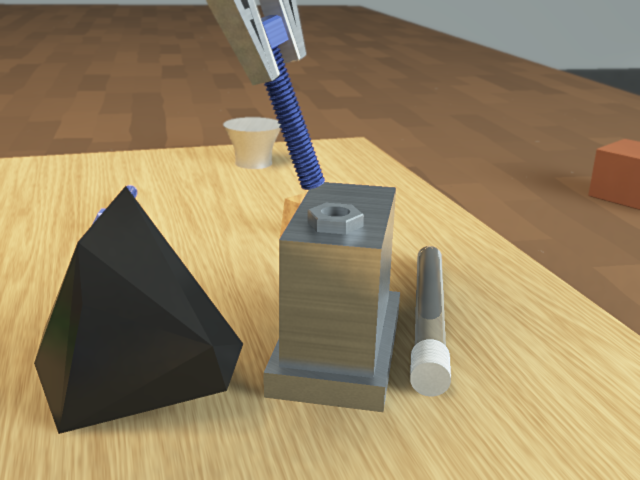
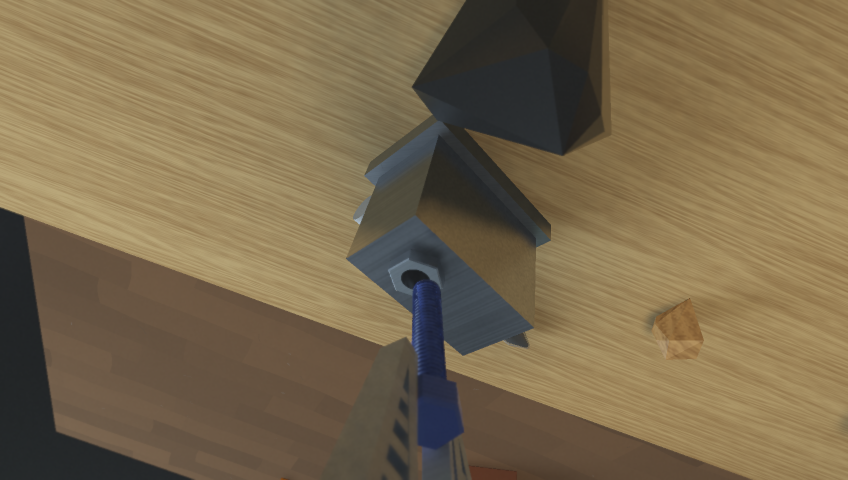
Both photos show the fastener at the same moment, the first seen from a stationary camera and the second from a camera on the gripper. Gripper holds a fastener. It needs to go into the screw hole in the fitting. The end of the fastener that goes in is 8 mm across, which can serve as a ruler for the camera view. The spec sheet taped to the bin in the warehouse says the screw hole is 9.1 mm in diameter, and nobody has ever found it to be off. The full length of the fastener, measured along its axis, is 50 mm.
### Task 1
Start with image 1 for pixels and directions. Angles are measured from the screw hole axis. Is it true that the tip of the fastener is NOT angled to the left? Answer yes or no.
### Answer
yes

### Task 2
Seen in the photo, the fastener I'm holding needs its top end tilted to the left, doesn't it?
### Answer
No

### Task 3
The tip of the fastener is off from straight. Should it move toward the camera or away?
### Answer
toward

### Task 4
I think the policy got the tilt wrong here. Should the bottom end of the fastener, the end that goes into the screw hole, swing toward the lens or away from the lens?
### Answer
toward

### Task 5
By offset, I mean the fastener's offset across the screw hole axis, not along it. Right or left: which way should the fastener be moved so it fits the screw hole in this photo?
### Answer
right

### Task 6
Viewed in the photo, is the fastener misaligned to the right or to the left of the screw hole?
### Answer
Left
